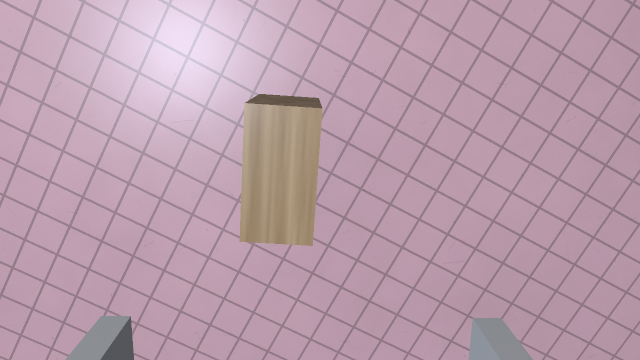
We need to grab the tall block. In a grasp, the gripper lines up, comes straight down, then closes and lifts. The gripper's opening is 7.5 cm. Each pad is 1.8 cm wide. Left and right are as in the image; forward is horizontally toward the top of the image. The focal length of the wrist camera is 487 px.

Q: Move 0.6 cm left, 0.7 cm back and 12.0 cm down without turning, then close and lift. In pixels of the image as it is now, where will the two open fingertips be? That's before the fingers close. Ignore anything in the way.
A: (211, 218) and (372, 220)

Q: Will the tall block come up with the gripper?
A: Yes.

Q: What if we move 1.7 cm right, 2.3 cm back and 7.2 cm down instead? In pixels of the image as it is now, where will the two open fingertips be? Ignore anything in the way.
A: (251, 297) and (448, 298)

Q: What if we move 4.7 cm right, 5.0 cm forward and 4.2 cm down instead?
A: (336, 110) and (595, 114)

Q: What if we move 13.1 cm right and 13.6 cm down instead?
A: (492, 193) and (639, 194)

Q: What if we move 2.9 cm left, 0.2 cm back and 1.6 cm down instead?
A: (40, 328) and (336, 329)

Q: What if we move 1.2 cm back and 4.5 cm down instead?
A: (186, 305) and (421, 306)
